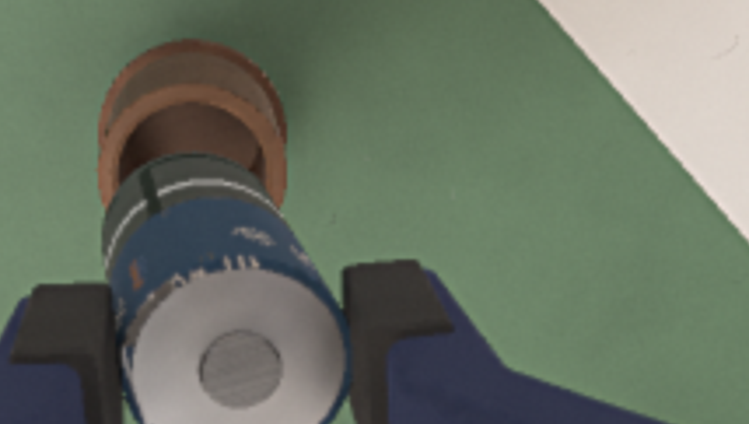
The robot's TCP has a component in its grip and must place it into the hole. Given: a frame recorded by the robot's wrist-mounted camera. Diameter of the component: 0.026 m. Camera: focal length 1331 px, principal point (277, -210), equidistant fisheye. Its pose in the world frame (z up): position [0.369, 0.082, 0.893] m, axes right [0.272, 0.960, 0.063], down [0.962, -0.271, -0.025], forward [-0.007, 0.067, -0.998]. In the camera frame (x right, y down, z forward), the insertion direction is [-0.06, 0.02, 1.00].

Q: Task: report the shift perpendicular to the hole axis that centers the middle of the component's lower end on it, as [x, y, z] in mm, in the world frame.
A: [2.1, -0.4, 0.0]

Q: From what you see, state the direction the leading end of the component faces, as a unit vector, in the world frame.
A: [-0.02, -0.10, -0.99]

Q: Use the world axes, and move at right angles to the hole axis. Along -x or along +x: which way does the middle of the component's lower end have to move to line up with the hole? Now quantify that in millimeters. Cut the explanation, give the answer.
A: +x, 2.1 mm

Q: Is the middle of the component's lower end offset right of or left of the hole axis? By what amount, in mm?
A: left, 0.2 mm

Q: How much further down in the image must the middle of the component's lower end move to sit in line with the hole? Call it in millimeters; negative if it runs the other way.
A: 2.2

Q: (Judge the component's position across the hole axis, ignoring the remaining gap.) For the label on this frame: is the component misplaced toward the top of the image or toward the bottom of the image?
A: Top

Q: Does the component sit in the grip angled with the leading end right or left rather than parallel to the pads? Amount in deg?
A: left, 6°

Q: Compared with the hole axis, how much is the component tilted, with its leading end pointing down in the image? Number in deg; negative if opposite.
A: 1

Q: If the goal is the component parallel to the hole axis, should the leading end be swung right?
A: yes

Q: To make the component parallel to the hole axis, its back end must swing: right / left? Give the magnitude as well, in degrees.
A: left, 6°

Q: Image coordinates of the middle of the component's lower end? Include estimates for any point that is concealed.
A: (190, 236)

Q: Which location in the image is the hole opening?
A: (192, 176)

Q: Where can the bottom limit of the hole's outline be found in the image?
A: (193, 246)

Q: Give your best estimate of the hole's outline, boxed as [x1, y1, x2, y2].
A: [117, 103, 266, 246]

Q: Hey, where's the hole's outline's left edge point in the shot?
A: (117, 175)

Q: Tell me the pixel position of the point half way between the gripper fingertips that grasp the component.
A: (231, 344)

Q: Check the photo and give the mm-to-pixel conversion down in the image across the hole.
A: 5.4

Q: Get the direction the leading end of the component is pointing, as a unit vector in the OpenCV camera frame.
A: [-0.17, 0.03, 0.99]

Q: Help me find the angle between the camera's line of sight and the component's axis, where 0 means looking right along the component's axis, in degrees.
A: 18°

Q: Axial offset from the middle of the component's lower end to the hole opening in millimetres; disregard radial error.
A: 42.2 mm

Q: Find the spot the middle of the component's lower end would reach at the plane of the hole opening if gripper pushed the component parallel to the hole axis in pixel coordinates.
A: (191, 164)

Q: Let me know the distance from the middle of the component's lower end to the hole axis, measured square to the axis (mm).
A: 2.2 mm
